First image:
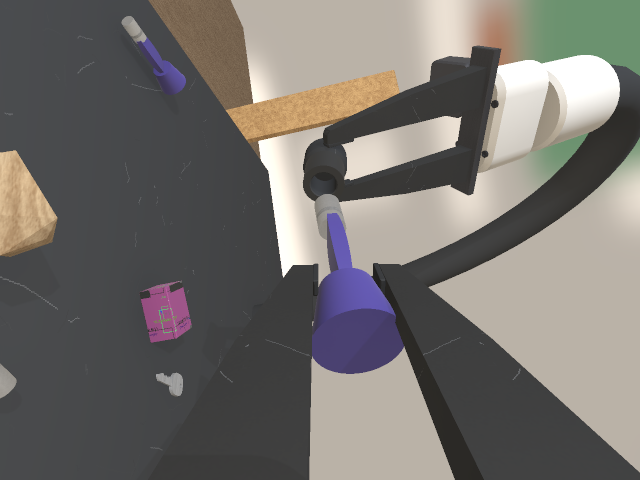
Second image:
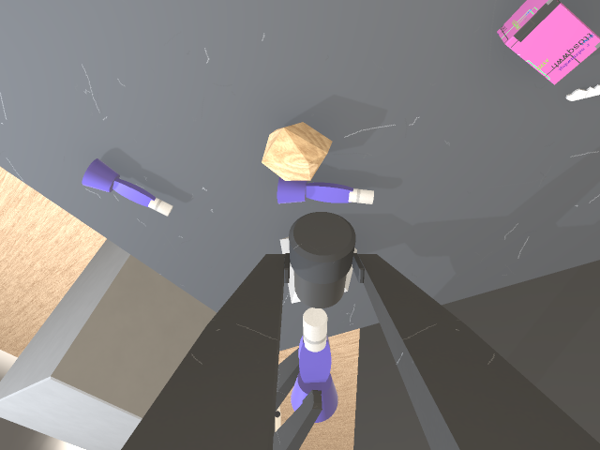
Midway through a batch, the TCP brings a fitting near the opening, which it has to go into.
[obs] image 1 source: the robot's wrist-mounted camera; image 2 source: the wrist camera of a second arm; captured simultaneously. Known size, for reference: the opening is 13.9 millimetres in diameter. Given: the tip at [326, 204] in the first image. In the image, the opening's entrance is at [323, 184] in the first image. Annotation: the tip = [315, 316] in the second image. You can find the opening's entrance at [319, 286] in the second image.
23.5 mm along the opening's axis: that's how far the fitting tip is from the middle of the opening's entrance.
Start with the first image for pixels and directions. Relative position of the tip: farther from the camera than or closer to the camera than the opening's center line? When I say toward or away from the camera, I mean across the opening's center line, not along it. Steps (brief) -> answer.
The first image: tip at [326, 204], opening at [323, 184]
The second image: tip at [315, 316], opening at [319, 286]
Let g be the gap along the axis, d the offset away from the first image's camera, and s the offset to the right in the first image
s ≈ 2.2 mm
In the first image it looks 9.2 mm out along the axis: 0.46 g + 0.89 d - 0.01 s = 9.2
In the second image it looks 14.9 mm out along the axis: 0.55 g - 0.16 d + 0.82 s = 14.9
Solving: g = 23.3 mm, d = -1.7 mm
Answer: Closer

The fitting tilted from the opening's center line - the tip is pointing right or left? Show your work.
Tip at [326, 204]
50 mm back along its center line: [342, 271]
If it were straight, that would be at [323, 271]
The difference has a component of 18.9 px right
At about 2.64 px/mm, that's 18.9 / 2.64 = 7.2 mm
Its rear end leans asin(7.2 / 50) = 8° that way, so its tip points left
Answer: Left
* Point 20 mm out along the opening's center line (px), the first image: [322, 203]
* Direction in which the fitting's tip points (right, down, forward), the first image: [-0.09, -0.58, 0.81]
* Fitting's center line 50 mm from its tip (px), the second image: [314, 369]
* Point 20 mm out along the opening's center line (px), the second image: [318, 308]
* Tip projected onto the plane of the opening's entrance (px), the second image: [316, 290]
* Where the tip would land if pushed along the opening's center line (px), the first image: [328, 182]

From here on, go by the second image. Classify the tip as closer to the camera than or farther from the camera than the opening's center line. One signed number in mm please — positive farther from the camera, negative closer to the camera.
-2.5

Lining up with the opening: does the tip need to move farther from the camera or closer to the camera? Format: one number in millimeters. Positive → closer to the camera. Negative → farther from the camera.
-2.5
